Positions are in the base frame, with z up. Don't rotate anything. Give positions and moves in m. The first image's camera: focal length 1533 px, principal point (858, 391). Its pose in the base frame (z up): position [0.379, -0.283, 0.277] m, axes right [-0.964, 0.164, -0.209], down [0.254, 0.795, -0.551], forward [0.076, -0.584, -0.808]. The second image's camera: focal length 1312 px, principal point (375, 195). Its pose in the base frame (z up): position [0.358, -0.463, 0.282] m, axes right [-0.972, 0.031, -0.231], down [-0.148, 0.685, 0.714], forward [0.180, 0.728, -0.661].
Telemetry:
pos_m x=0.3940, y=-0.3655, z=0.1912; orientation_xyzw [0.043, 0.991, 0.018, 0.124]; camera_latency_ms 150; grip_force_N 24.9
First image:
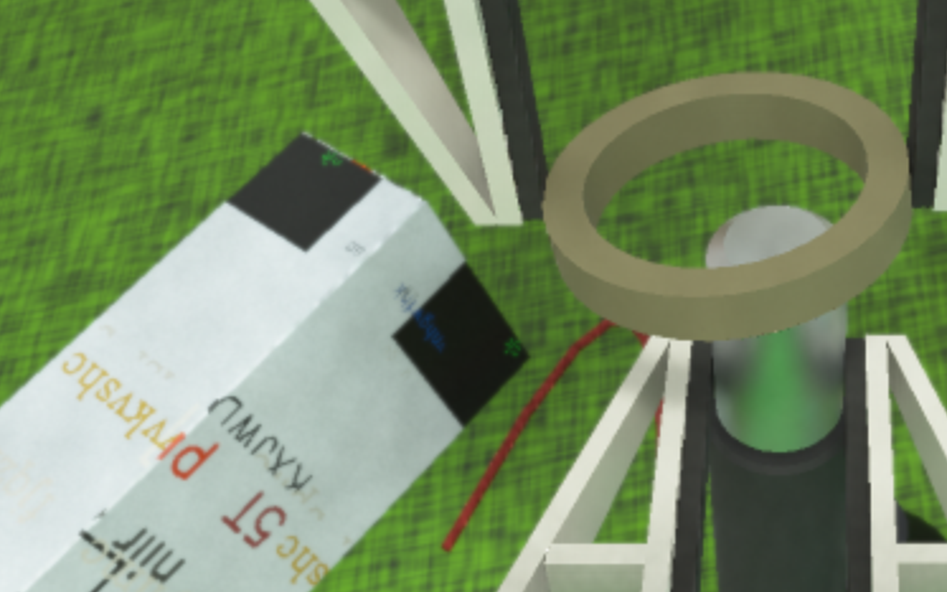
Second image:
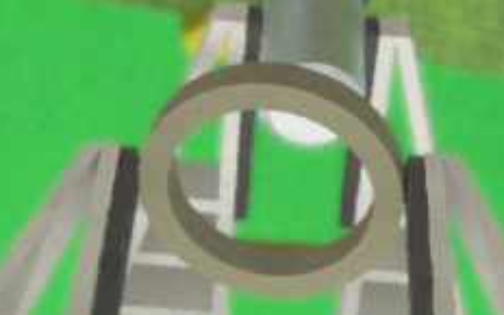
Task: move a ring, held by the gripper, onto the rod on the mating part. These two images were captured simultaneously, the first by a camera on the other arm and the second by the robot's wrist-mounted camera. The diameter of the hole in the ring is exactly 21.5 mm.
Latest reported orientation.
[0.043, 0.991, 0.018, 0.124]

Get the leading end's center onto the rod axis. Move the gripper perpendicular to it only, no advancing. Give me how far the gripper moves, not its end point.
x=-0.0036, y=-0.0028, z=-0.0010
